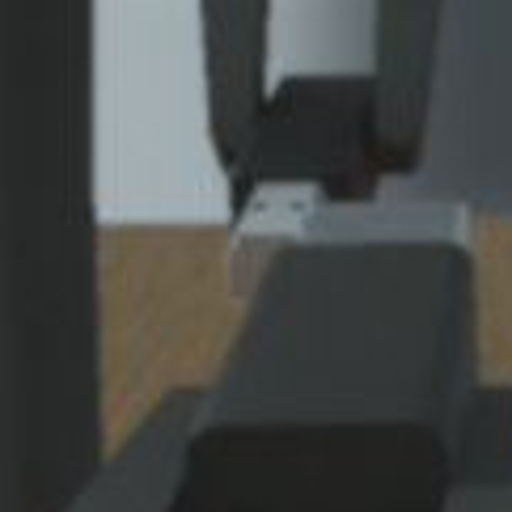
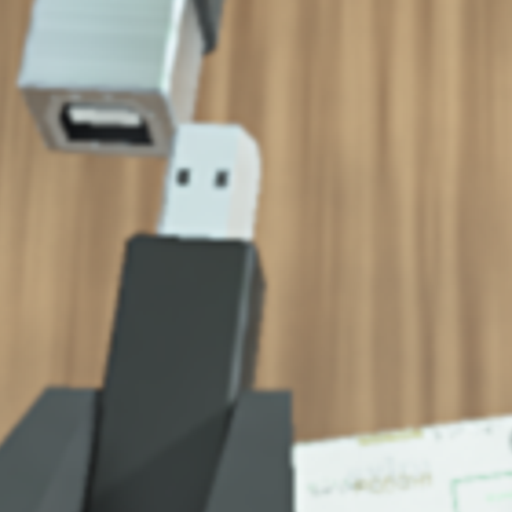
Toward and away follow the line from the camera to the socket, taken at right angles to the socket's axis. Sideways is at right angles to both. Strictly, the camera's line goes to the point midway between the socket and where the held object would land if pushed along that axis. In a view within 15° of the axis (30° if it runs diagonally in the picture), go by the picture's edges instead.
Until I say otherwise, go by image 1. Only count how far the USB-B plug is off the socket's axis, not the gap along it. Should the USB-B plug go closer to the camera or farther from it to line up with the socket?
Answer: Closer
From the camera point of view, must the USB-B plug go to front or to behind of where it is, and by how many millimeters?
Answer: To front, 3.8 mm
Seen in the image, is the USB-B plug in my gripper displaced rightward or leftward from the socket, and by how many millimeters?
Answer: Leftward, 10.0 mm
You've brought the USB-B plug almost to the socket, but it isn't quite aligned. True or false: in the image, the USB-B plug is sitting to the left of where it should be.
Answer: True
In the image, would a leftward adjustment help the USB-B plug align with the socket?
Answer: No
